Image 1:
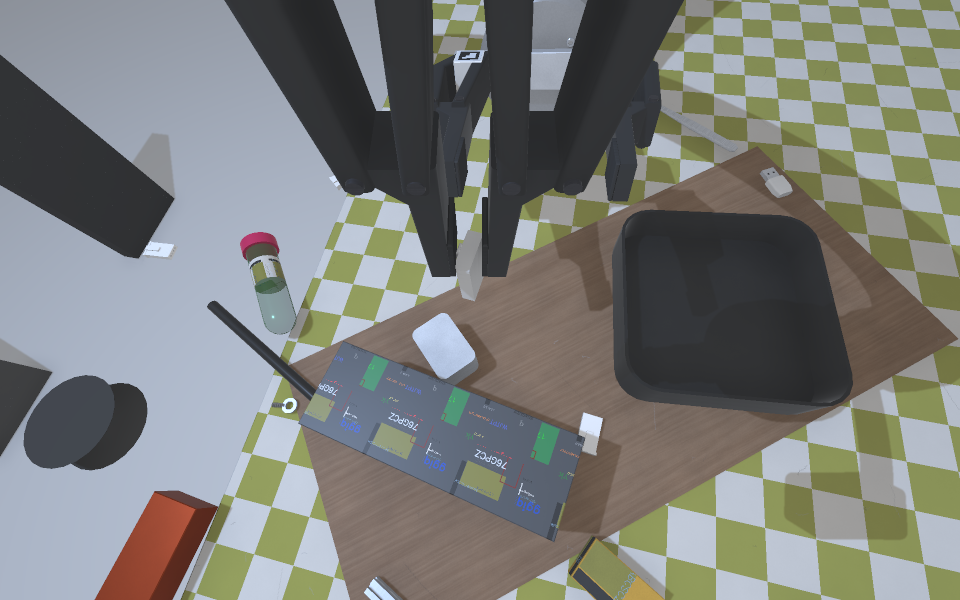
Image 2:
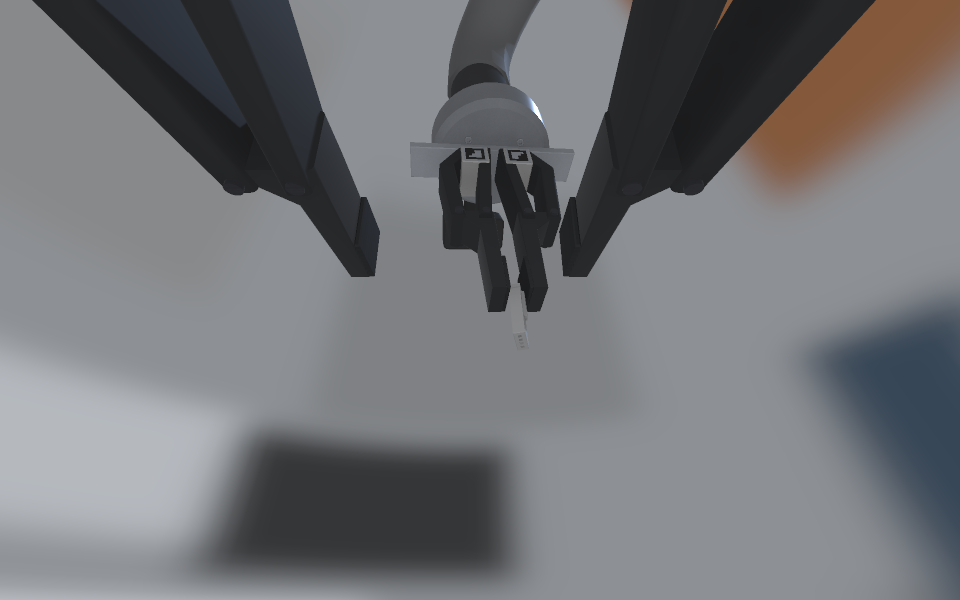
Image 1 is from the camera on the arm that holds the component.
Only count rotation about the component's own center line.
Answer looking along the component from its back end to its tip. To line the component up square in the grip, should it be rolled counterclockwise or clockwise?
counterclockwise
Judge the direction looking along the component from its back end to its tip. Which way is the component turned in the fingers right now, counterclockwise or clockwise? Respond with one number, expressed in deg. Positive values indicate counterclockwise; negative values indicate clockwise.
-18
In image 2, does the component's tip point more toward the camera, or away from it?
toward
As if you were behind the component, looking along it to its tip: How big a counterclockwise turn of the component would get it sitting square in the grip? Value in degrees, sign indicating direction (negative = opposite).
+18
